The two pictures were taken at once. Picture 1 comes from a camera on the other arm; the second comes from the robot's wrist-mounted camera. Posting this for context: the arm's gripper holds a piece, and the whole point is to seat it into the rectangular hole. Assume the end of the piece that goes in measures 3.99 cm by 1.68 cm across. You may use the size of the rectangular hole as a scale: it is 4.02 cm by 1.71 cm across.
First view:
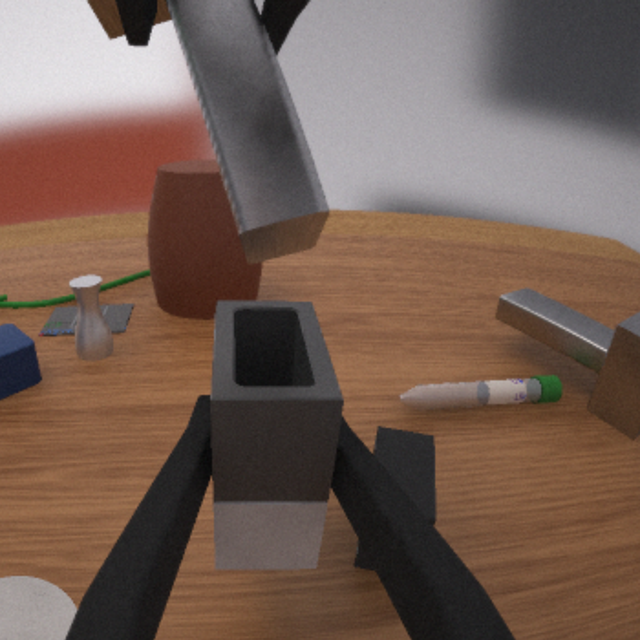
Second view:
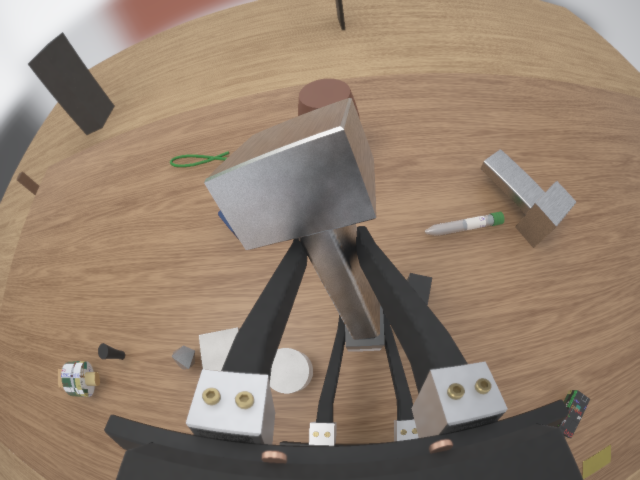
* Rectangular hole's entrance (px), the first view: [270, 341]
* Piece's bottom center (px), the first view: [282, 241]
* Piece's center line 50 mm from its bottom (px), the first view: [219, 45]
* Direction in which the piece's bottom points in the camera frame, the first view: [0.27, 0.95, 0.13]
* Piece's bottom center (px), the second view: [367, 311]
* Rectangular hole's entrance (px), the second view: [364, 311]
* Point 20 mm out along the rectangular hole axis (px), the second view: [364, 304]
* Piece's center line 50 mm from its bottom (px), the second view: [340, 251]
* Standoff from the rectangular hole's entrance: 26.8 mm
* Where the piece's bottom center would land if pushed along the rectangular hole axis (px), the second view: [366, 319]
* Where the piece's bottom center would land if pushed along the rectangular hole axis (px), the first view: [277, 353]
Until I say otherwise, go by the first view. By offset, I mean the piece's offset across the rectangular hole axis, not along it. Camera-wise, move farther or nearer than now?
Farther
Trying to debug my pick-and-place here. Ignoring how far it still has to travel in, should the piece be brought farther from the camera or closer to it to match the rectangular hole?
Farther
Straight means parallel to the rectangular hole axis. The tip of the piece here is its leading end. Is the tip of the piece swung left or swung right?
It's swung right.
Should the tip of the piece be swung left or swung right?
It should be swung left.
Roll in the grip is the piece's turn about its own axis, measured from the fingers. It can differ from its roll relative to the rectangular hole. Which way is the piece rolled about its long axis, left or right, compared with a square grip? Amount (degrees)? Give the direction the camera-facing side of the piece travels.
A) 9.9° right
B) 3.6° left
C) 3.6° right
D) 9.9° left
D
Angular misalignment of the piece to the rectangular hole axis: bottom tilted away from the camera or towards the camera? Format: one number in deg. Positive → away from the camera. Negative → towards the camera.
-27.4
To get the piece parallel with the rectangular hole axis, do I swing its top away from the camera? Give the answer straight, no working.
No
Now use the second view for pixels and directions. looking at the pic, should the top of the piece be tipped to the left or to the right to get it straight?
right
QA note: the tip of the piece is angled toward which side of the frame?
Right
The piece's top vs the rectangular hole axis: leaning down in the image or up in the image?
Up
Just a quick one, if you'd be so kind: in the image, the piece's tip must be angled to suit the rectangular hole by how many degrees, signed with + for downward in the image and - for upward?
-27.9°
